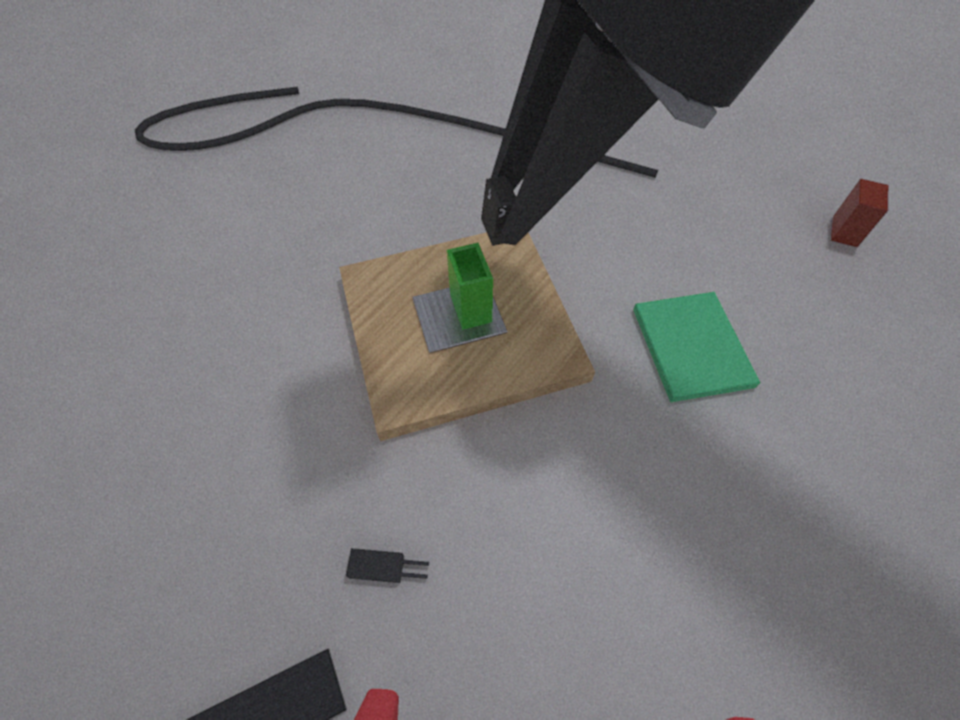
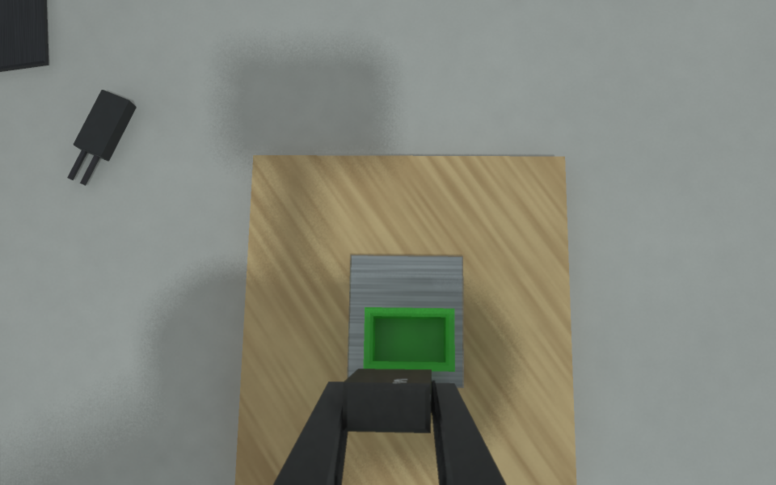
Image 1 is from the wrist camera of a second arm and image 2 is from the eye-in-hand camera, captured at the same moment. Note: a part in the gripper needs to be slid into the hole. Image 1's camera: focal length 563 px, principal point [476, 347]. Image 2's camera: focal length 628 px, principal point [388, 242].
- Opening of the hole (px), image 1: [469, 263]
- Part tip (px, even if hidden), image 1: [495, 232]
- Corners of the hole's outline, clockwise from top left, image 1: [452, 251], [475, 245], [487, 275], [463, 281]
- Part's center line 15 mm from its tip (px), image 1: [499, 207]
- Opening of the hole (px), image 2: [409, 339]
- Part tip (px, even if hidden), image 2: [394, 389]
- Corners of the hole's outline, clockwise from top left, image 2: [373, 315], [446, 316], [446, 362], [372, 361]
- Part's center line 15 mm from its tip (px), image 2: [390, 399]
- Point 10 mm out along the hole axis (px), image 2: [409, 337]
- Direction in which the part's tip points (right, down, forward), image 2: [0.08, 0.09, 0.99]
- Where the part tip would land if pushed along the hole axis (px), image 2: [396, 384]
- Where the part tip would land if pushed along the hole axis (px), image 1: [494, 262]

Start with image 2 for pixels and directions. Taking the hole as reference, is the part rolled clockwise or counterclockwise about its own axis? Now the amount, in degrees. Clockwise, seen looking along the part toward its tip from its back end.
0°

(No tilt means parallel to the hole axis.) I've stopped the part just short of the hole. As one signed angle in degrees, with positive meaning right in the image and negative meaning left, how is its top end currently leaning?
-2°

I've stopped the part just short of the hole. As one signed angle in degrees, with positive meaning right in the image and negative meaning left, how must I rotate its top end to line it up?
2°

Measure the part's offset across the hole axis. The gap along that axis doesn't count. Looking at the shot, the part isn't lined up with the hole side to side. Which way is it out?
Left

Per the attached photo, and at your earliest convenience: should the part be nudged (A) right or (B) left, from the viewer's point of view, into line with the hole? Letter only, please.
A

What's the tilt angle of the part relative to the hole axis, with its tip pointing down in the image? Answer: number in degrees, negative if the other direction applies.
-5

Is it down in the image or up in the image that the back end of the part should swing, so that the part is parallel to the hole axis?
Up

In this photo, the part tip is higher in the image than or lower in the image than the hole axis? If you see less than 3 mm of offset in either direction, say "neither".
Lower
